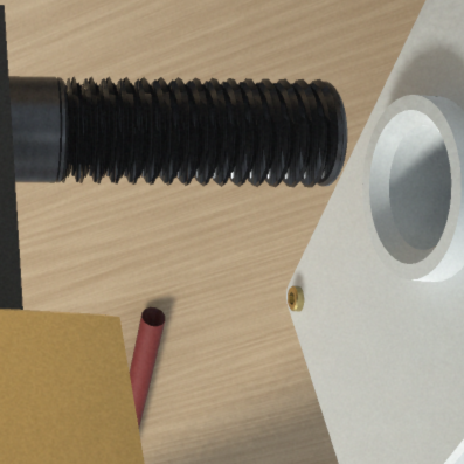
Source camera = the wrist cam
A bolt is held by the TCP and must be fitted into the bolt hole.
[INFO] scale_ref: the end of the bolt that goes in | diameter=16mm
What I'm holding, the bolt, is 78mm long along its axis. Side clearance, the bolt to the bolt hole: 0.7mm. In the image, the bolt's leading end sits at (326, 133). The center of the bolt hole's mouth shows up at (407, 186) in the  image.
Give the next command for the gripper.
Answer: Swing the bolt's rear end 3.1 deg up in the image and 2.9 deg toward the camera, pivoting on its leading end. Move the bolt 6.7 mm down in the image and 6.6 mm toward the camera. Then slide it straight in.
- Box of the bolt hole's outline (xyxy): [376, 124, 442, 249]
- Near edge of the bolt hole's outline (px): (442, 190)
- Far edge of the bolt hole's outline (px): (376, 182)
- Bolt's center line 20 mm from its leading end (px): (190, 131)
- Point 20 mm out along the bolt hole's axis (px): (266, 176)
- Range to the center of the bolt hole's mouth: 14.2 cm
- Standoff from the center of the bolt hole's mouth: 8.7 mm
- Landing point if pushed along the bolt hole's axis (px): (385, 137)
